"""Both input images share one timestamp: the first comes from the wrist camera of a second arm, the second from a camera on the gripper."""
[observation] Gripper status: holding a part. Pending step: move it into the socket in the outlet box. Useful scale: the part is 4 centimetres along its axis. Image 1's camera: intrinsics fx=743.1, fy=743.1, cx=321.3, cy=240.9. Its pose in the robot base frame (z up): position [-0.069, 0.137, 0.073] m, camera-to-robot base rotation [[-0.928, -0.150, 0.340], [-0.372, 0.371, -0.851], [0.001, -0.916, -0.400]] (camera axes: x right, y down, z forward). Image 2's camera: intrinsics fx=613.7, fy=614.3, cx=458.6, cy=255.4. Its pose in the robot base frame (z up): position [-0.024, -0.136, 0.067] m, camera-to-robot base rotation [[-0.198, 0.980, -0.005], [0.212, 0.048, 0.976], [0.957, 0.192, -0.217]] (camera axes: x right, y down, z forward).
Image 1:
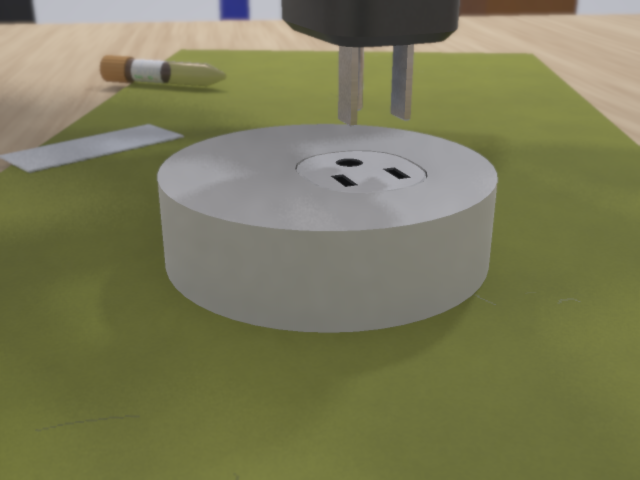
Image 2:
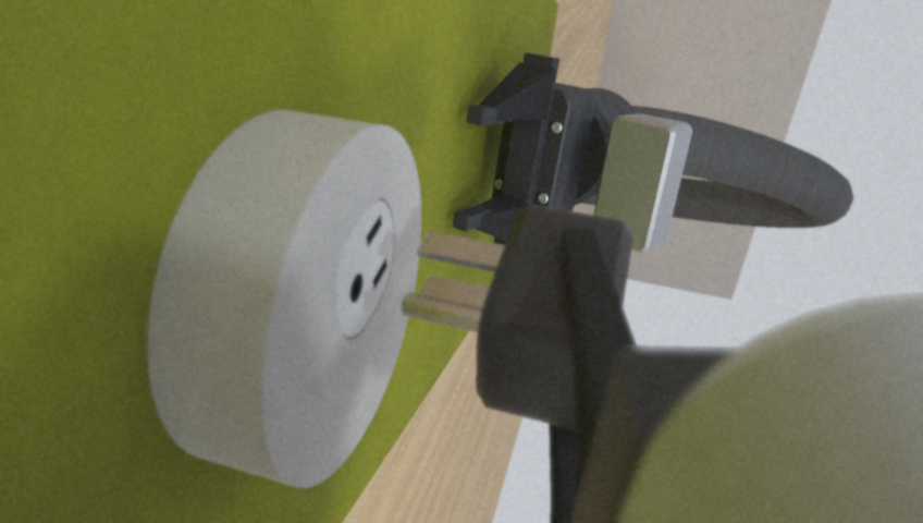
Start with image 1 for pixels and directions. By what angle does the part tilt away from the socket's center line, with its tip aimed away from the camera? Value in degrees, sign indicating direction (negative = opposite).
0

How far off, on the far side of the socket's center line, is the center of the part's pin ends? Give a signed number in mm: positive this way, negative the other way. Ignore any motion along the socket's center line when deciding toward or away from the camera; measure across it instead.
+3.3

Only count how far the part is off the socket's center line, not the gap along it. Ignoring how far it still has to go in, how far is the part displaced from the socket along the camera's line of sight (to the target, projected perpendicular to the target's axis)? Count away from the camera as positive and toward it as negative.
+3.3 mm

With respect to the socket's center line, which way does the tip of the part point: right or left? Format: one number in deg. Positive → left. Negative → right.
0
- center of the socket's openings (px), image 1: (360, 169)
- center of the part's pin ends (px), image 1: (363, 115)
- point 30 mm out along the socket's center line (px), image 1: (363, 31)
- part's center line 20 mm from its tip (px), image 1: (365, 21)
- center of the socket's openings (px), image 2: (368, 268)
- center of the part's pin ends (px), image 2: (414, 282)
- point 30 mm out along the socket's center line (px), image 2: (506, 298)
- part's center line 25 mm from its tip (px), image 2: (536, 308)
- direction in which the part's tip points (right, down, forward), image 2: [-0.96, -0.19, 0.22]
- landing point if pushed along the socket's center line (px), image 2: (361, 271)
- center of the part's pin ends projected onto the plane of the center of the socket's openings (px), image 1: (362, 165)
